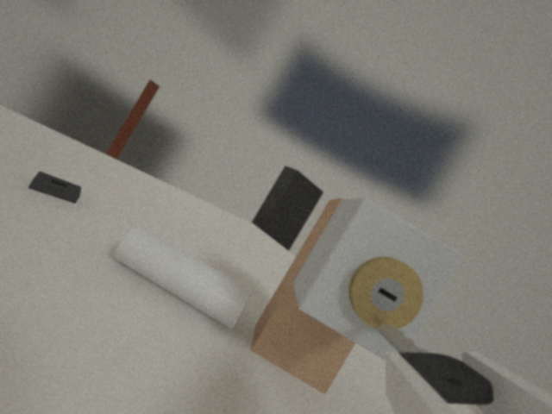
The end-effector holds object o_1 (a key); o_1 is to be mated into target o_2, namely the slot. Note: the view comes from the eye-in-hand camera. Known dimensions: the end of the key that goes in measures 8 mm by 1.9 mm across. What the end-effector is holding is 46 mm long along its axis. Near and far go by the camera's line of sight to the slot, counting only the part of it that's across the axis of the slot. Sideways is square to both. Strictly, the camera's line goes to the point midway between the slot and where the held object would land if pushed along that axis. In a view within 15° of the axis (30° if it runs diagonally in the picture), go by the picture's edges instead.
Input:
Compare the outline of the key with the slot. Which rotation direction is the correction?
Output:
Clockwise
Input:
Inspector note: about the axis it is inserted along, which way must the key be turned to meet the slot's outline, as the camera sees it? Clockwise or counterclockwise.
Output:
clockwise
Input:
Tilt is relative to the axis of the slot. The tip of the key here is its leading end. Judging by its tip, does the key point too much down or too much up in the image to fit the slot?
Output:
down
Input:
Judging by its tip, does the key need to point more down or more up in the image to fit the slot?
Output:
up
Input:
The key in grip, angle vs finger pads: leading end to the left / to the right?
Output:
right
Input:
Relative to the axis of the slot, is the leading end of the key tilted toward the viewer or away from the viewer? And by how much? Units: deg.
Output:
8° away
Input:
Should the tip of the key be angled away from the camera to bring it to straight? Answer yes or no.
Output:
no
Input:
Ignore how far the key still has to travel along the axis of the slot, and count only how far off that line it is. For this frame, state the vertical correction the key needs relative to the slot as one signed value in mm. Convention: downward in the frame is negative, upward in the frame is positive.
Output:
+10 mm
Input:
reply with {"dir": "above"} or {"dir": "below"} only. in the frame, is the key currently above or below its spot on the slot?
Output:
{"dir": "below"}
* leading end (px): [385, 326]
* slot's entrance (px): [387, 294]
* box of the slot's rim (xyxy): [377, 286, 397, 302]
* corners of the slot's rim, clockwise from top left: [380, 286], [397, 297], [394, 302], [377, 291]
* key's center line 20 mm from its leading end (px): [408, 348]
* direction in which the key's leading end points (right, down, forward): [0.06, 0.14, 0.99]
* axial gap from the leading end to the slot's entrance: 2 mm
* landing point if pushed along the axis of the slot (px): [383, 324]
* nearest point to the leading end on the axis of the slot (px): [389, 296]
